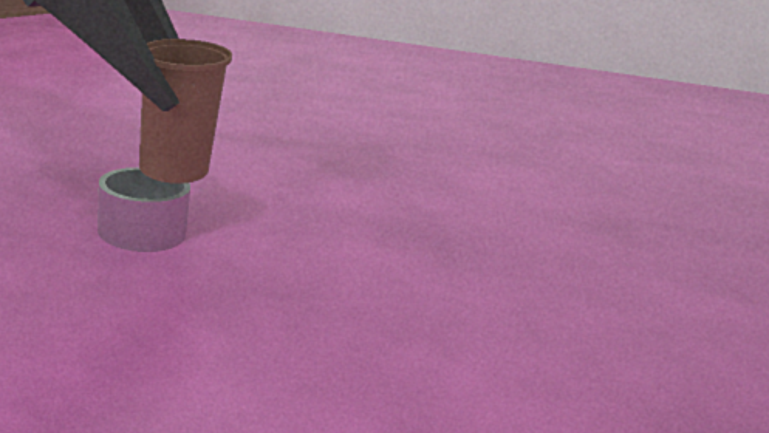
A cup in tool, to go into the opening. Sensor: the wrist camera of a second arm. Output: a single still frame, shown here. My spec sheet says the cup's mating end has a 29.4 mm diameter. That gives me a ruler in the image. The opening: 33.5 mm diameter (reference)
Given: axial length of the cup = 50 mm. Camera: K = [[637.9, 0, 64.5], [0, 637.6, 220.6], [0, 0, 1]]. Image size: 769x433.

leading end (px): [173, 167]
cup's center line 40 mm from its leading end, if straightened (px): [181, 72]
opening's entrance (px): [144, 183]
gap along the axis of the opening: 7.0 mm
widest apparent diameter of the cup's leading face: 70 px
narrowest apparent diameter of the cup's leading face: 31 px
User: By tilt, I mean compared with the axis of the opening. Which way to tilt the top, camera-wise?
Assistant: Away from the camera.
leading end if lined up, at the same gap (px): [145, 168]
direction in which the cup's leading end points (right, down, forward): [-0.01, 0.85, 0.52]
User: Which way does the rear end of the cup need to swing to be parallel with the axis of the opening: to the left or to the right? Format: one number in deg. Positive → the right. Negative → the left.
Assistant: -1
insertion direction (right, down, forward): [-0.01, 0.90, 0.43]
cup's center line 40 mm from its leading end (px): [183, 75]
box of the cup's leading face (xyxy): [138, 152, 208, 183]
